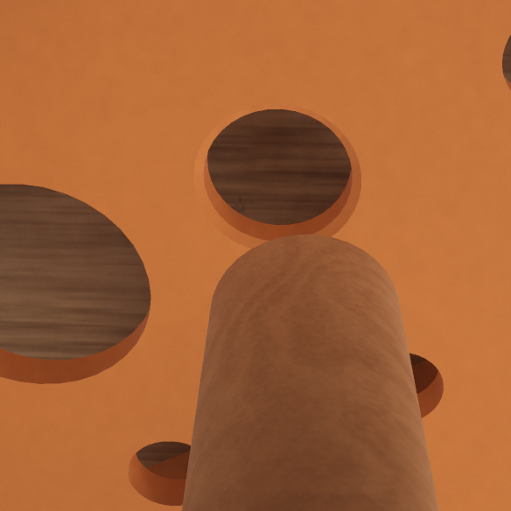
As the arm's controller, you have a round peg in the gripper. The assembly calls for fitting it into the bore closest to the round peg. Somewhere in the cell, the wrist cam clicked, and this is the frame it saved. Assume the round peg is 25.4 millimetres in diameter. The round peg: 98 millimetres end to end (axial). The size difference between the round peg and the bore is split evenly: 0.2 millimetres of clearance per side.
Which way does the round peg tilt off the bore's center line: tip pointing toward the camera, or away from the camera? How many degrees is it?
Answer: away, 1.5 degrees
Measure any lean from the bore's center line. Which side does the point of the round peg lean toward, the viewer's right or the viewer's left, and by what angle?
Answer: The viewer's left, 1.7°
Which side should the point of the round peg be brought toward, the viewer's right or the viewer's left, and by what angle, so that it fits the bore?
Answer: The viewer's right, 1.7°
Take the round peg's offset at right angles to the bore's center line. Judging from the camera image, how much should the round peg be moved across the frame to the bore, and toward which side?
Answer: 5 mm toward the left
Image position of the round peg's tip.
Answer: (305, 317)
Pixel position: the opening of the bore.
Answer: (277, 181)
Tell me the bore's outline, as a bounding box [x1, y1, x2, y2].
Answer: [203, 112, 352, 245]
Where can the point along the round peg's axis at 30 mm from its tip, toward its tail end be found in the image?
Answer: (309, 483)
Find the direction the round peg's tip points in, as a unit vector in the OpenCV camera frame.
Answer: [-0.04, -0.44, 0.90]
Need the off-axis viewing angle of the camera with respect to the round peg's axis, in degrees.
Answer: 34.7 degrees
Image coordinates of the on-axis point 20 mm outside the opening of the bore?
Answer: (271, 242)
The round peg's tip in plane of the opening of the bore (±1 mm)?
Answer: no
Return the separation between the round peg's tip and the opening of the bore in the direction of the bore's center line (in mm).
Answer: 39 mm
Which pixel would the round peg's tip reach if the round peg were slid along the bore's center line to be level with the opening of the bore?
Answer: (309, 181)
